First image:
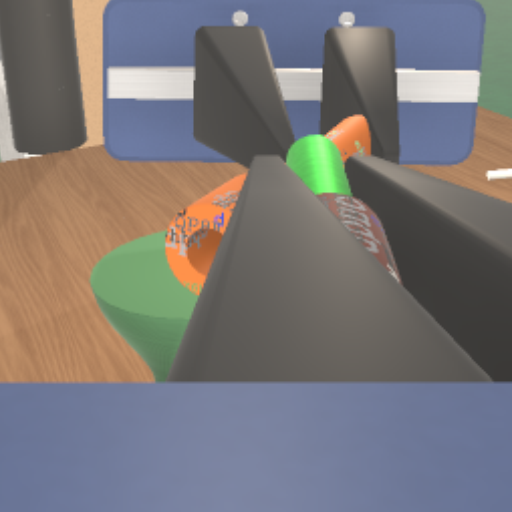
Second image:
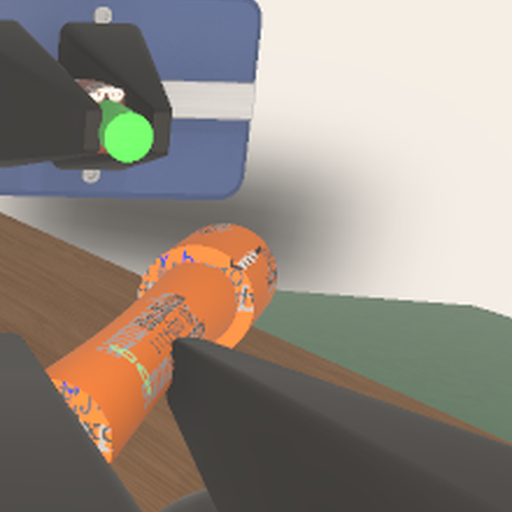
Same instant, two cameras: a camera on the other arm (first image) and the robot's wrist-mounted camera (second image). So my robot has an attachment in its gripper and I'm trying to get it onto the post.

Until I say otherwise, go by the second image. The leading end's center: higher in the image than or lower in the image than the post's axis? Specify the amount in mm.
Lower, 21.6 mm

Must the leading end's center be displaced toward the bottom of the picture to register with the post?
No

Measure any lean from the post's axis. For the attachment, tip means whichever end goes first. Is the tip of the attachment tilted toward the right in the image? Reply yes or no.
yes
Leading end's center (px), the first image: (209, 252)
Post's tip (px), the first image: (313, 161)
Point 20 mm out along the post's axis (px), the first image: (307, 129)
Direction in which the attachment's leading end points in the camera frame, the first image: [-0.47, 0.25, -0.84]
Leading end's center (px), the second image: (223, 275)
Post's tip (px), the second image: (128, 137)
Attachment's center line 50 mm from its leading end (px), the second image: (149, 345)
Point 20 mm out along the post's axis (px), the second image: (143, 149)
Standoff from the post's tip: 13.3 mm
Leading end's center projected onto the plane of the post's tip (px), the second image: (209, 260)
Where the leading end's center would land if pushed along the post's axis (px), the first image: (205, 282)

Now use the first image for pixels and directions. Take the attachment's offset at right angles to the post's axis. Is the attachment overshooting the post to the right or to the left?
left

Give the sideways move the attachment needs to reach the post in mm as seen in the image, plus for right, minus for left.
+17.0 mm
